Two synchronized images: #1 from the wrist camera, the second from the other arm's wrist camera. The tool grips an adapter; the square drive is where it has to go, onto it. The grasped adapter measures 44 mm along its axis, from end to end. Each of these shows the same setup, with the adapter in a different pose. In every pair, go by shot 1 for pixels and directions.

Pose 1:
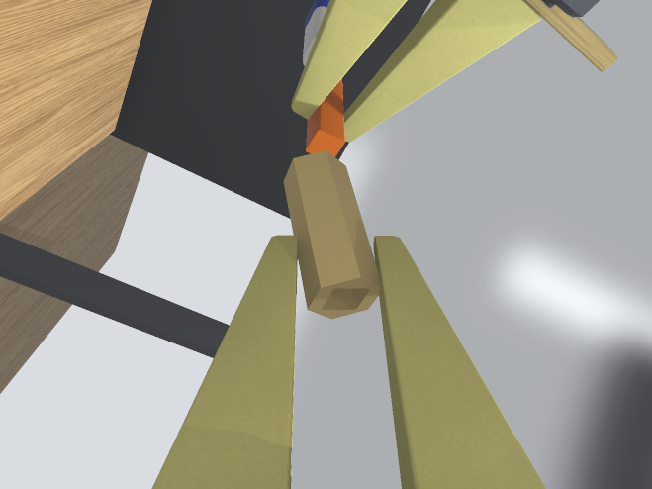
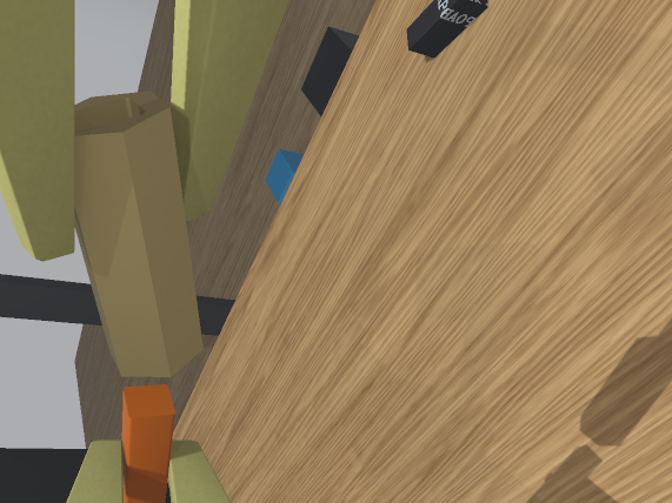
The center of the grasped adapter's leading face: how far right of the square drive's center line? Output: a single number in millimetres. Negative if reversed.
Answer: -3.1
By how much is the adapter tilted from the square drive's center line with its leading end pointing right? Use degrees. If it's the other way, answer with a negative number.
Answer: -11
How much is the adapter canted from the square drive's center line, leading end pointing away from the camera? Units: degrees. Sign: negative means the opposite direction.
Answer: -7
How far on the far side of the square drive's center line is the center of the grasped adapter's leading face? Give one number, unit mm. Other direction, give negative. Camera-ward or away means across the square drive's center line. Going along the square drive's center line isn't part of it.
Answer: 2.9
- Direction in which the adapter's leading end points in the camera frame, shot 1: [-0.23, -0.76, 0.61]

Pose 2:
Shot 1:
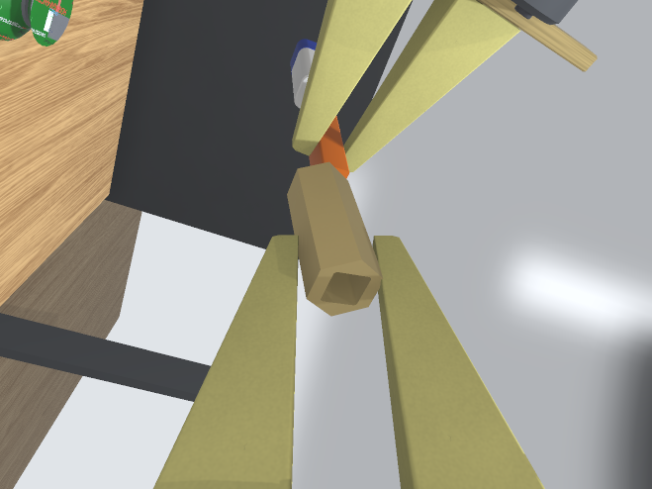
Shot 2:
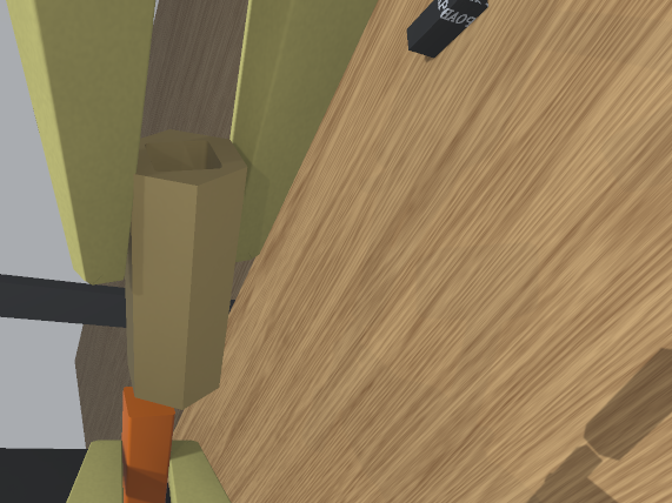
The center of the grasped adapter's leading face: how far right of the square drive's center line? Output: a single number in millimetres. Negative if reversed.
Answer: -4.5
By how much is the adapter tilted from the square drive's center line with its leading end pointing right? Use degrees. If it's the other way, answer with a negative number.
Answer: -4
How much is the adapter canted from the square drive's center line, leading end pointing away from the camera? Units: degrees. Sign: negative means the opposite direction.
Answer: 1
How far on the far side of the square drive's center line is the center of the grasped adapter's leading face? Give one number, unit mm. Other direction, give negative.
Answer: -1.5
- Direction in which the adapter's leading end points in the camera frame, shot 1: [-0.23, -0.60, 0.77]

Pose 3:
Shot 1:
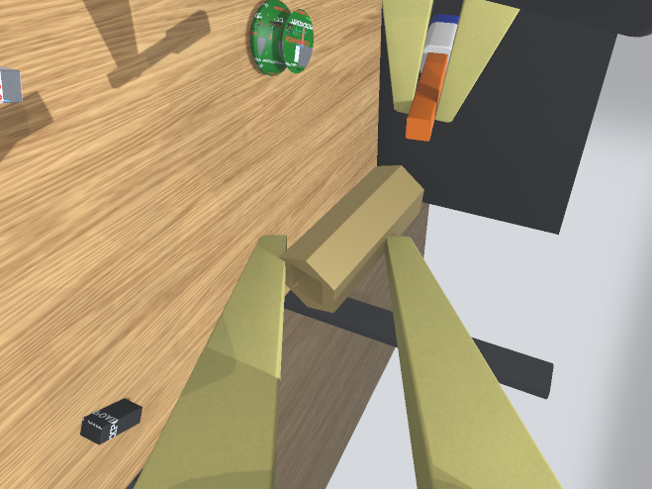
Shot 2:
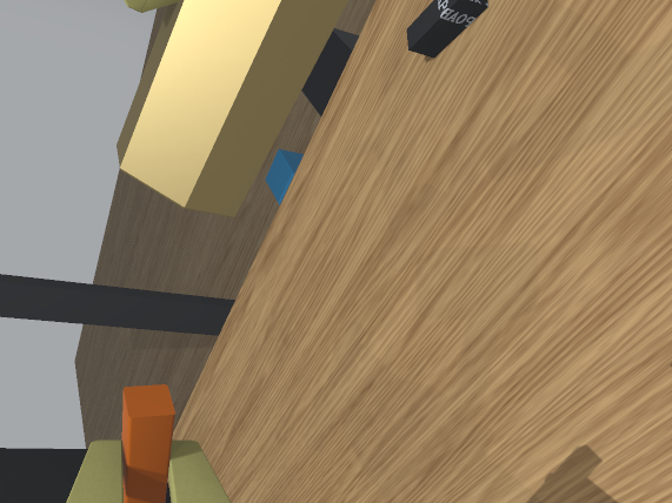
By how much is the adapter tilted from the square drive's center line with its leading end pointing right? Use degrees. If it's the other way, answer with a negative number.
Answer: 20
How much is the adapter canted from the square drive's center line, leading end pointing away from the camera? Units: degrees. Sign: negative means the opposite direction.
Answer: -5
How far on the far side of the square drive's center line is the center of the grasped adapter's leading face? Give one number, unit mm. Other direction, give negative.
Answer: -8.5
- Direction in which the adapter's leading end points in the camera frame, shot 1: [0.56, -0.57, 0.60]

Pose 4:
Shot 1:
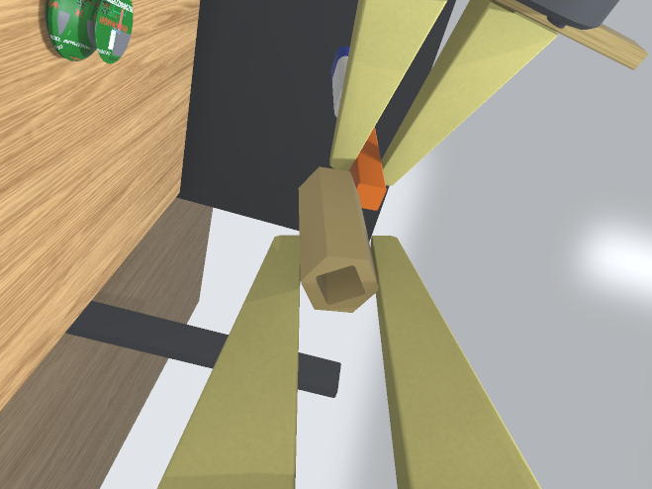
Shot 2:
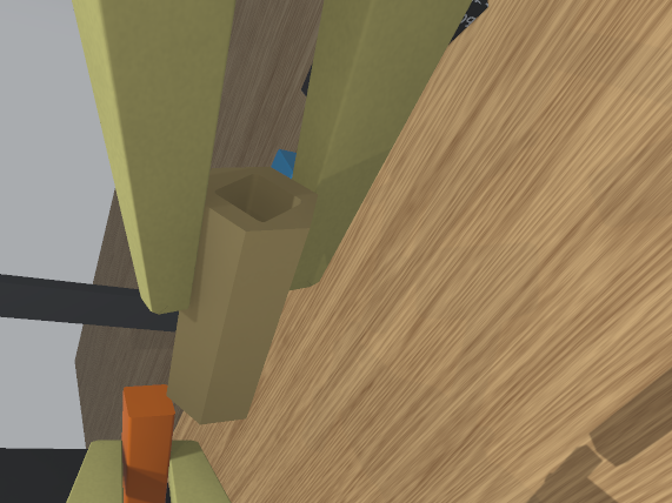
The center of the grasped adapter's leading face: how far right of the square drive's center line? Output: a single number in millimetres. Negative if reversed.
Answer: -12.3
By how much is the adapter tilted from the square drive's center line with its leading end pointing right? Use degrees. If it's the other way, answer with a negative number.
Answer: -3
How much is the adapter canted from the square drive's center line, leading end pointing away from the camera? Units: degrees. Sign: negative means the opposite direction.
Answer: 8
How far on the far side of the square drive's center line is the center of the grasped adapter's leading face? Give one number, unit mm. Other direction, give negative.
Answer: -4.6
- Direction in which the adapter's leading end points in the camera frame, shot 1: [-0.12, -0.54, 0.83]

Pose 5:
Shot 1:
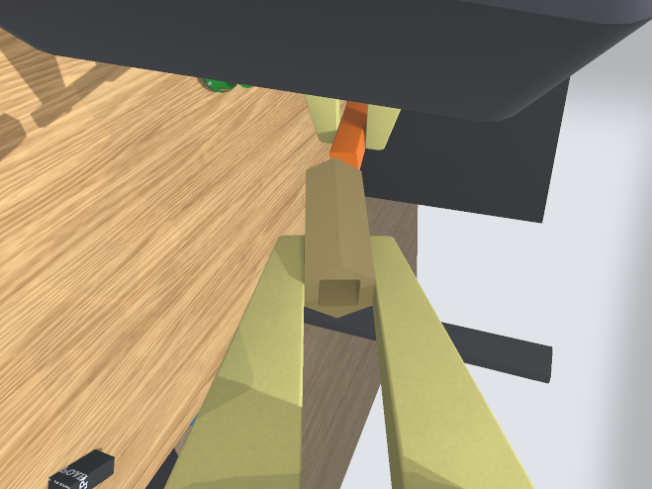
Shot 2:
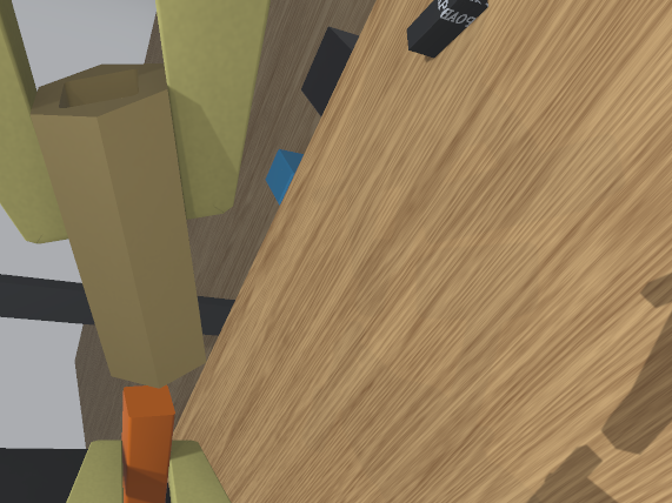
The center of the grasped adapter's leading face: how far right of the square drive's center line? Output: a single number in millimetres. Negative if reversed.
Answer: -1.6
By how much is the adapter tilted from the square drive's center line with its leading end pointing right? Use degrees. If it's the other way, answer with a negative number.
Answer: -12
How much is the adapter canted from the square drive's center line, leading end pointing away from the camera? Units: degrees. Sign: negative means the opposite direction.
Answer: 6
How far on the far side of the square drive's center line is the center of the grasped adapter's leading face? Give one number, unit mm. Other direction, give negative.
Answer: -4.5
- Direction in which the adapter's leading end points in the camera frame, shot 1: [-0.08, -0.66, 0.75]
